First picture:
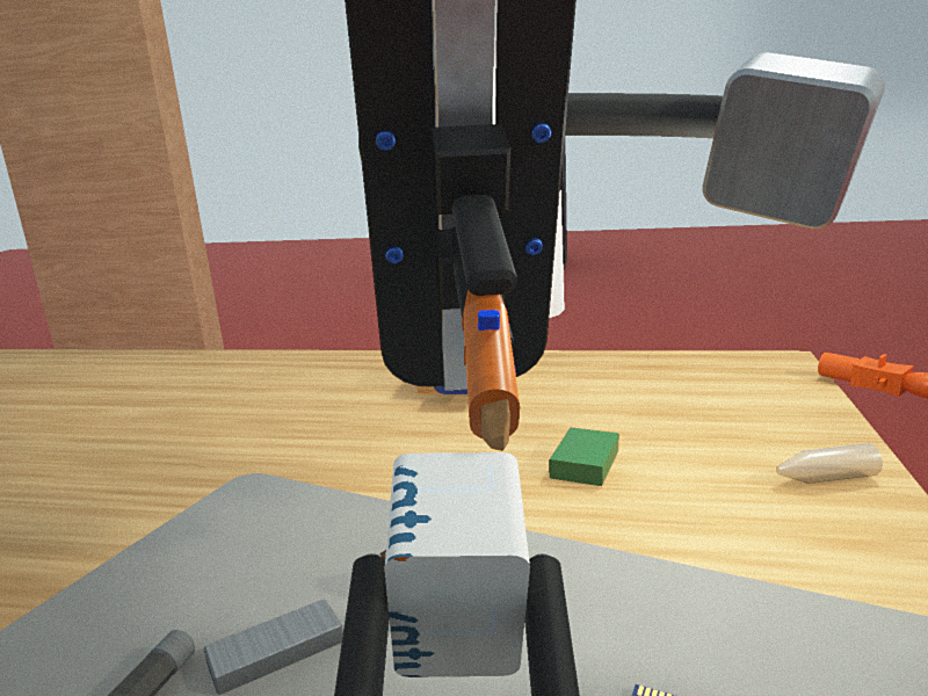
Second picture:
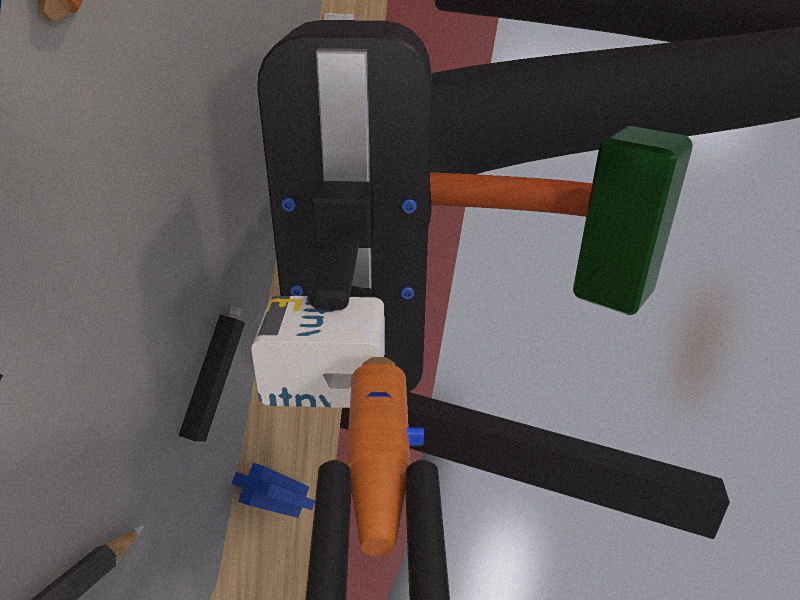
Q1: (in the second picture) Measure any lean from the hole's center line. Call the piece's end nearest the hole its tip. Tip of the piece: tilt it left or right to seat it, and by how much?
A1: Right by 3°
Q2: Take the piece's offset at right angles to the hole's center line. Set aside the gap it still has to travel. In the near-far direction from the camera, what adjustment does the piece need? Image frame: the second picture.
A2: Move it farther from the camera.
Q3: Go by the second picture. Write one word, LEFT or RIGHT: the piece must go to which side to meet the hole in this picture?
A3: LEFT
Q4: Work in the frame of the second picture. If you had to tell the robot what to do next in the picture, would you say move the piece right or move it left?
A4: I'd say move it left.
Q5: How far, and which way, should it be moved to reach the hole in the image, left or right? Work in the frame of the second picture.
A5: 9 mm left
